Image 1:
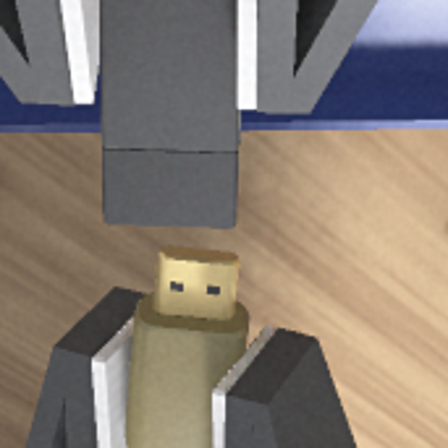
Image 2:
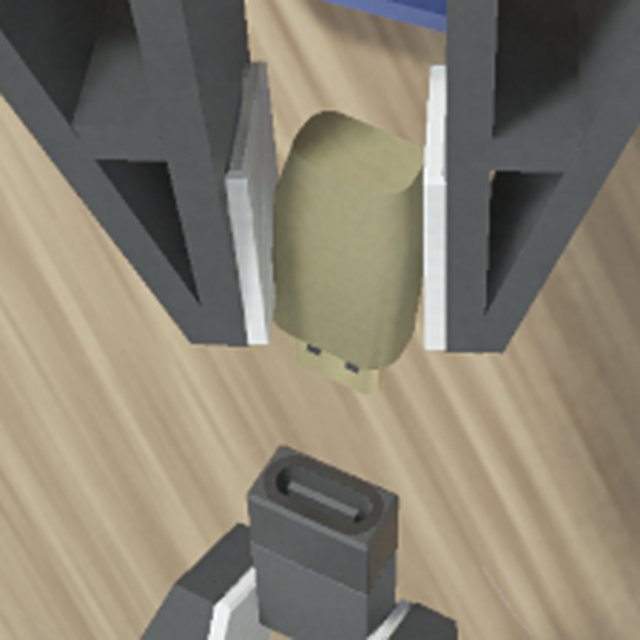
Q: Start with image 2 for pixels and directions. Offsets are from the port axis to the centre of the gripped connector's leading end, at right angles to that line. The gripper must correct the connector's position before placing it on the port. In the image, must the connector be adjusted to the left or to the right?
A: To the left

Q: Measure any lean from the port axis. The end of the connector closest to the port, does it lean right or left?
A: It leans left.

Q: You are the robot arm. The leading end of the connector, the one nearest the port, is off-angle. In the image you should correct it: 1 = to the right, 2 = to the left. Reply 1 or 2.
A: 1

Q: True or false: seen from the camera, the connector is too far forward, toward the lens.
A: False

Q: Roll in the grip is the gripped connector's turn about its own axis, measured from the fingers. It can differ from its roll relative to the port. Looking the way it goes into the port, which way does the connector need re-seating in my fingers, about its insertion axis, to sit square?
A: Counterclockwise

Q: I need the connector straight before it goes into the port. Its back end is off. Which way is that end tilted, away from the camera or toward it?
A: Toward the camera.

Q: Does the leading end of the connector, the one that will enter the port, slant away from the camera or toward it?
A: away
